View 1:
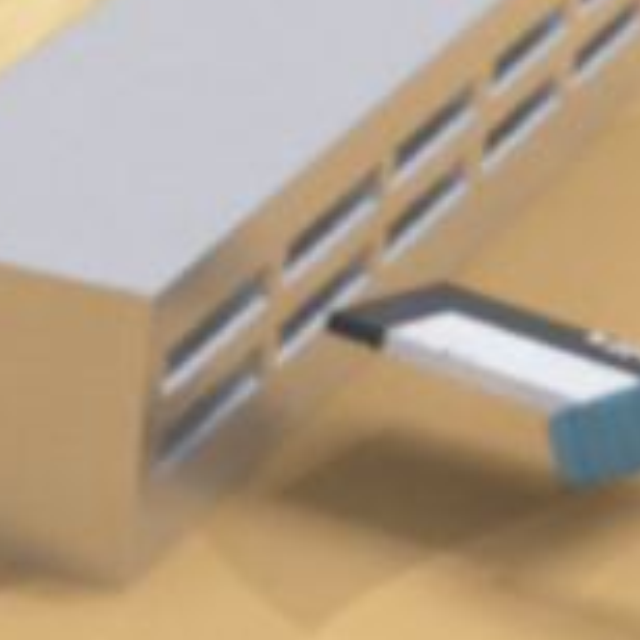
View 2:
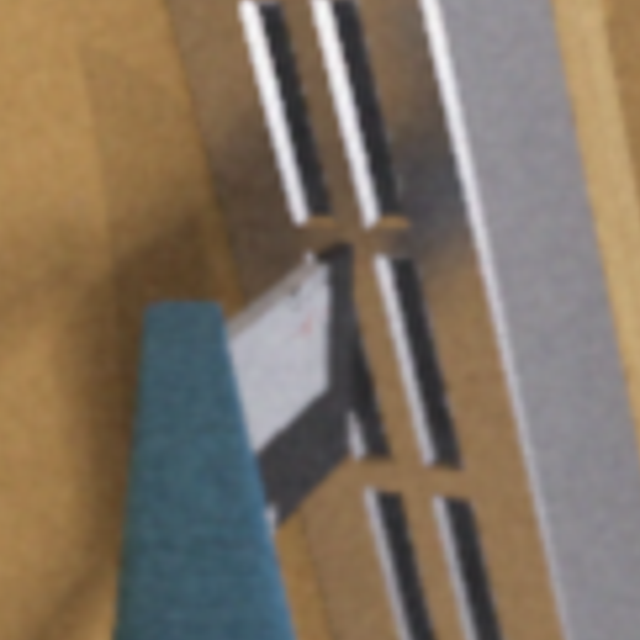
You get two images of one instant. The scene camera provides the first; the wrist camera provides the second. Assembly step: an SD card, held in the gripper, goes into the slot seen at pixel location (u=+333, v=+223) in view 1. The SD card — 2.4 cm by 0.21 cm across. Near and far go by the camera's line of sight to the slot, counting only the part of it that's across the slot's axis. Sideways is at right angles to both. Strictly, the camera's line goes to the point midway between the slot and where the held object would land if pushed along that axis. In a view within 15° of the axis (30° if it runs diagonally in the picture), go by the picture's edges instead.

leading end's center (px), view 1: (382, 304)
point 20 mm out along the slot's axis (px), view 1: (528, 264)
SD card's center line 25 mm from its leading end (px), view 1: (613, 385)
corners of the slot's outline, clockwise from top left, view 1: (288, 249), (379, 168), (376, 198), (285, 281)
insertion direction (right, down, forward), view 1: [-0.88, -0.23, 0.41]
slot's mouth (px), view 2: (421, 365)
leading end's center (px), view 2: (344, 347)
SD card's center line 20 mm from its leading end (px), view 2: (253, 429)
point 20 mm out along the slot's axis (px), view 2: (357, 477)
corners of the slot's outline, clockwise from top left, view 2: (383, 262), (412, 263), (458, 465), (430, 462)
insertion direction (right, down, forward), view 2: [0.48, -0.36, 0.80]
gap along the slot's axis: 8.2 mm
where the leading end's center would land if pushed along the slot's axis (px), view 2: (371, 306)
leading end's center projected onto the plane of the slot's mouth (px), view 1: (303, 287)
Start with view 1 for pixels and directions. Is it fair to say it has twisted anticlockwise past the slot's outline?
No
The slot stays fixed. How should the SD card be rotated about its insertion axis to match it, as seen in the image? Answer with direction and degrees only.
counterclockwise 10 degrees
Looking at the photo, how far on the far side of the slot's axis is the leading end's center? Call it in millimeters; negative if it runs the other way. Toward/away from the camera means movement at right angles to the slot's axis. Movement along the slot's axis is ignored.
-4.9
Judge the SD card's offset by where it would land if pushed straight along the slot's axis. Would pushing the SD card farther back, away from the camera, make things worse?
No
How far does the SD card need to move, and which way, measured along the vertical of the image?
6.7 mm toward the top
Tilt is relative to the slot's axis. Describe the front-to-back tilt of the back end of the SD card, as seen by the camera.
Leaning toward the camera
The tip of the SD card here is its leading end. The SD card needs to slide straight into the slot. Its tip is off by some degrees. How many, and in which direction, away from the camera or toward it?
7 degrees, away from the camera.
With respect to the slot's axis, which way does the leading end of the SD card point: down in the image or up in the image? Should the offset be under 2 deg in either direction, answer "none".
up
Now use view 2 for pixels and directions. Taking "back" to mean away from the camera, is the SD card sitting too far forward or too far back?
too far forward
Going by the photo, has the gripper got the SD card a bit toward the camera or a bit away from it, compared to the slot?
A bit toward the camera, 3.1 mm.
